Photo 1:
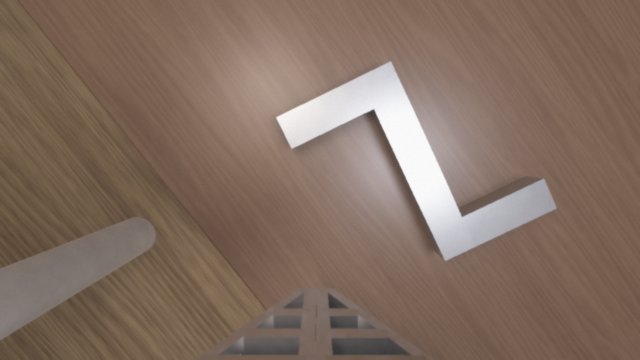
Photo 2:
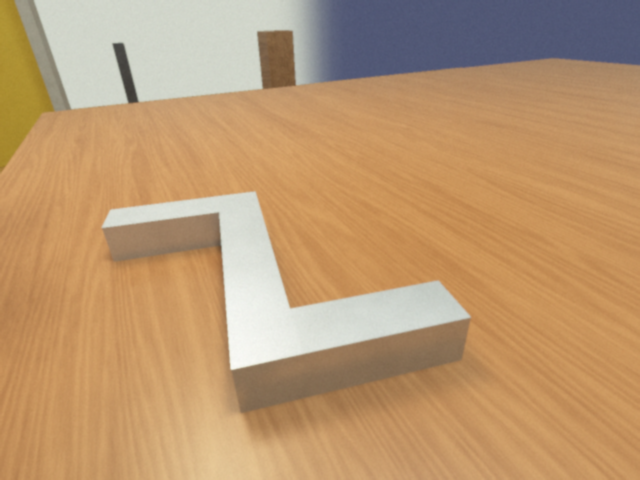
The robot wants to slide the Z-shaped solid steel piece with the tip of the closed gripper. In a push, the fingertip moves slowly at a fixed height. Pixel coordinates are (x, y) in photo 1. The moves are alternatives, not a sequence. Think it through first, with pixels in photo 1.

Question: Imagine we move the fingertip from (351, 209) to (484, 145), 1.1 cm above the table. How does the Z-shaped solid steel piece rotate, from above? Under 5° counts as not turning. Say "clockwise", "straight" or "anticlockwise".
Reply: Center of mass: (414, 162)
Looking along the push, its line passes 1.1 cm right of the center of mass.
Pushing on the right turns it counterclockwise.
Answer: anticlockwise

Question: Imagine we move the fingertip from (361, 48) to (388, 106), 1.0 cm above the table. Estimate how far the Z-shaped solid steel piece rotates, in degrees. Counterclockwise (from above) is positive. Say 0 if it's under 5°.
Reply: Center of mass: (414, 162)
The line of the push goes through the center of mass.
That leaves almost no lever to turn it.
Answer: 0

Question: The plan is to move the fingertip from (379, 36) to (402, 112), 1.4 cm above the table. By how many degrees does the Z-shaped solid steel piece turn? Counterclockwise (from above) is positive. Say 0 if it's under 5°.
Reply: Center of mass: (414, 162)
Looking along the push, its line passes 0.1 cm left of the center of mass.
That leaves almost no lever to turn it.
Answer: 0

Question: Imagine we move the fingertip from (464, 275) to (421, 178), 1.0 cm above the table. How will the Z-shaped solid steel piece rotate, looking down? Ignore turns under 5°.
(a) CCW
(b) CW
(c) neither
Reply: Center of mass: (414, 162)
The line of the push goes through the center of mass.
That leaves almost no lever to turn it.
Answer: c

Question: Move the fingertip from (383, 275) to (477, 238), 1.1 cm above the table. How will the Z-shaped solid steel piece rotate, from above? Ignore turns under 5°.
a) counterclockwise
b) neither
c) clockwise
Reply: Center of mass: (414, 162)
Looking along the push, its line passes 7.0 cm right of the center of mass.
Pushing on the right turns it counterclockwise.
Answer: a

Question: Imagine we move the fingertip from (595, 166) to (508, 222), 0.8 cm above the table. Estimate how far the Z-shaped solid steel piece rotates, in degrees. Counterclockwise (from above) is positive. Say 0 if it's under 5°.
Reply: Center of mass: (414, 162)
Looking along the push, its line passes 7.8 cm left of the center of mass.
Pushing on the left turns it clockwise.
Answer: -16

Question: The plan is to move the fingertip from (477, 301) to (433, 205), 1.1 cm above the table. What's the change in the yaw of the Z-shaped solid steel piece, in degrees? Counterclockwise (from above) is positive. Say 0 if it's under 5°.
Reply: Center of mass: (414, 162)
Looking along the push, its line passes 0.1 cm left of the center of mass.
That leaves almost no lever to turn it.
Answer: 0

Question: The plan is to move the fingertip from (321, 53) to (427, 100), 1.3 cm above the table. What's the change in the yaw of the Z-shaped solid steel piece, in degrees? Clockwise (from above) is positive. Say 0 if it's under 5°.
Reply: Center of mass: (414, 162)
Looking along the push, its line passes 4.4 cm left of the center of mass.
Pushing on the left turns it clockwise.
Answer: 19
